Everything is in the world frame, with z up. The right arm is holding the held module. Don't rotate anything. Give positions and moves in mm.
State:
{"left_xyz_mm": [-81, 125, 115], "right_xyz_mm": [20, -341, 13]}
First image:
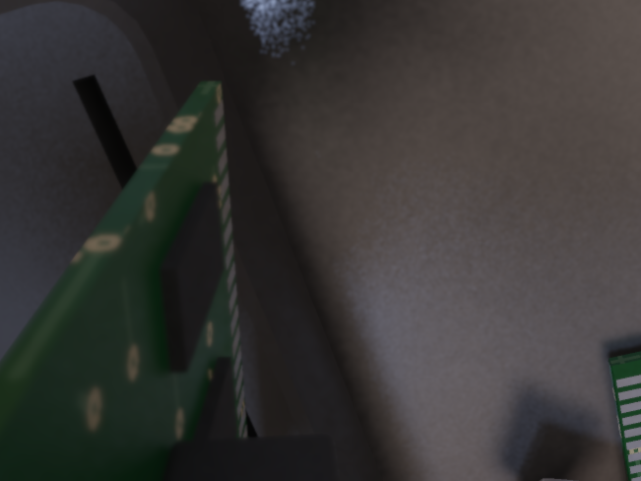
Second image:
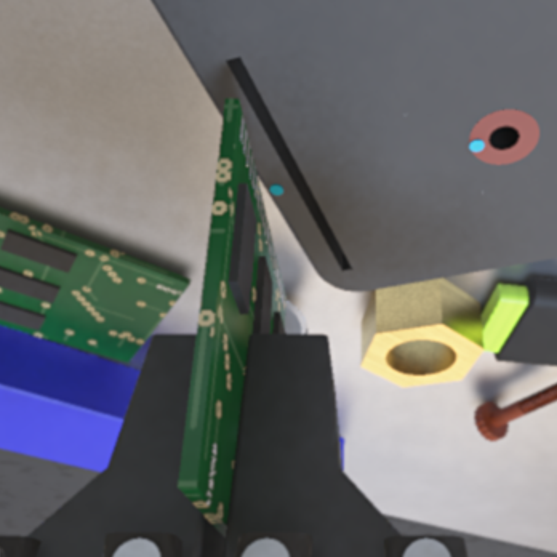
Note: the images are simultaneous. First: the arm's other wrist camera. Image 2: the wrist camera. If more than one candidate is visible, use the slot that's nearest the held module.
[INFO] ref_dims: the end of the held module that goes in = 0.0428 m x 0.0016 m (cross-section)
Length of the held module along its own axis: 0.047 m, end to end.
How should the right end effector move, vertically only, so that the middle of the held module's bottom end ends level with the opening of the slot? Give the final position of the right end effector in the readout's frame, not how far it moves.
[20, -341, 7]
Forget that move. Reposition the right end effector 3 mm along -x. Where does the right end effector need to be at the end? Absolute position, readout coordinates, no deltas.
[17, -341, 13]
